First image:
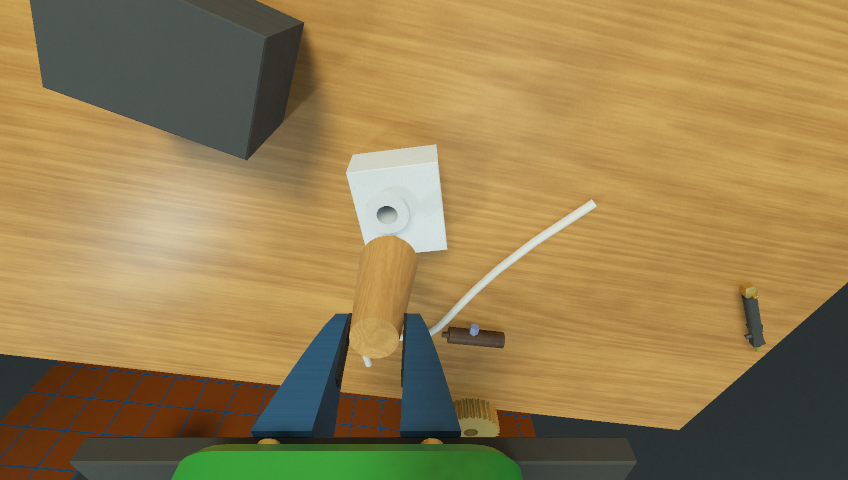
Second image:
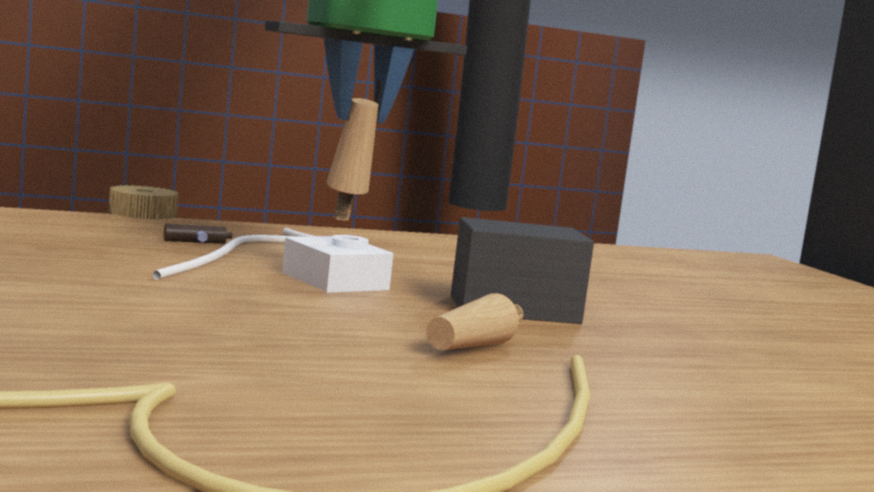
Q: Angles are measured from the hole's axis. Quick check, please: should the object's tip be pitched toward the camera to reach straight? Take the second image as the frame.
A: Yes
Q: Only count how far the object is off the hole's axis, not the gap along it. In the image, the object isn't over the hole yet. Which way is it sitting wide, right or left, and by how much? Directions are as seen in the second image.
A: Left, 7 mm
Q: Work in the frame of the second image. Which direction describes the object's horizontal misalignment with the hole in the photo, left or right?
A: Left
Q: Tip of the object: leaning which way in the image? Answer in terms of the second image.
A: Left
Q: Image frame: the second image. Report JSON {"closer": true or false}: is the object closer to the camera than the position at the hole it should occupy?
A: {"closer": false}
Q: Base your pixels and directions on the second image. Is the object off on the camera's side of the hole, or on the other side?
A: the other side
